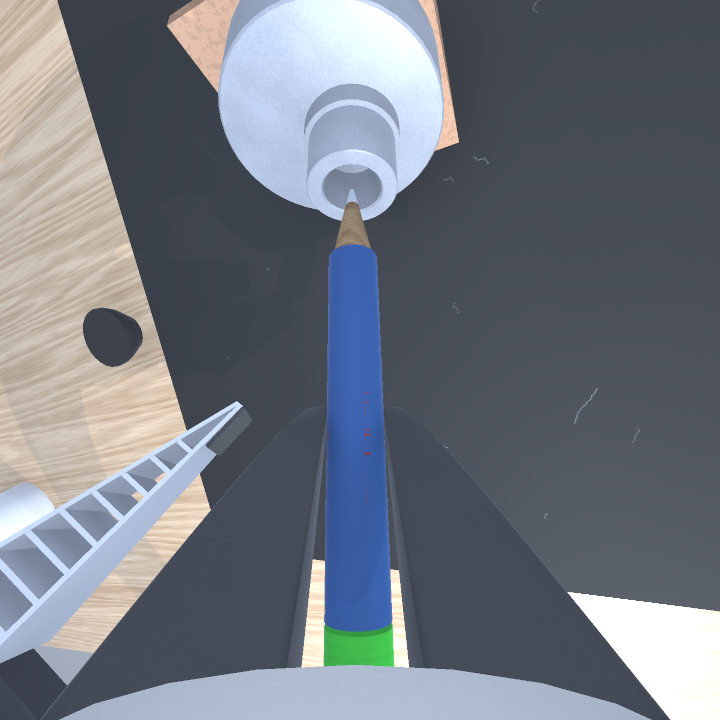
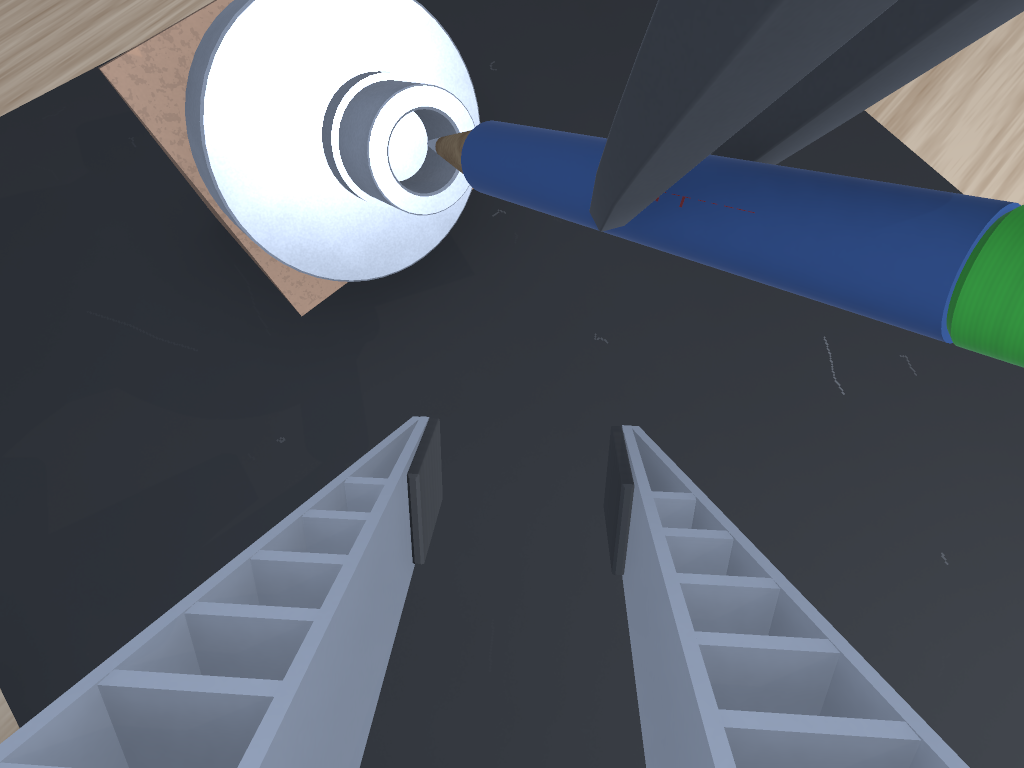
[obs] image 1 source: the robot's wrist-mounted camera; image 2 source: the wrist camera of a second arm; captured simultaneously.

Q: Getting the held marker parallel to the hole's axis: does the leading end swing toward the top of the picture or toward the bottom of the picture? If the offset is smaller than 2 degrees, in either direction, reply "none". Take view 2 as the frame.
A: none
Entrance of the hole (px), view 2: (426, 152)
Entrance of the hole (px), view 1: (352, 190)
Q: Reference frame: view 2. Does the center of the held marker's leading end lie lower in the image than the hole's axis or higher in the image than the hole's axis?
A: Higher
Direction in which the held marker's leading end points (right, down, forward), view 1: [-0.01, -0.94, 0.35]
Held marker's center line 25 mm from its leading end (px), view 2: (478, 155)
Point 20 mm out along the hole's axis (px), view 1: (352, 234)
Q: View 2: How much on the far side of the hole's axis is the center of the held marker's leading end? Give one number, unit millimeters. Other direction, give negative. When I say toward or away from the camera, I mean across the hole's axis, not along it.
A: -1.1
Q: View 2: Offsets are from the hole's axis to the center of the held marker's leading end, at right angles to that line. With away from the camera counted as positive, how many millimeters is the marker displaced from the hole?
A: -1.1 mm
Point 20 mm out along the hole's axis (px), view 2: (462, 163)
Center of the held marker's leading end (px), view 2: (429, 143)
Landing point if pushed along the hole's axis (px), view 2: (425, 142)
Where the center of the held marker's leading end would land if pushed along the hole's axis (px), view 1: (351, 184)
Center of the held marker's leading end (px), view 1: (351, 190)
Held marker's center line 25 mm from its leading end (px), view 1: (352, 246)
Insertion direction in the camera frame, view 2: [-0.56, -0.41, 0.72]
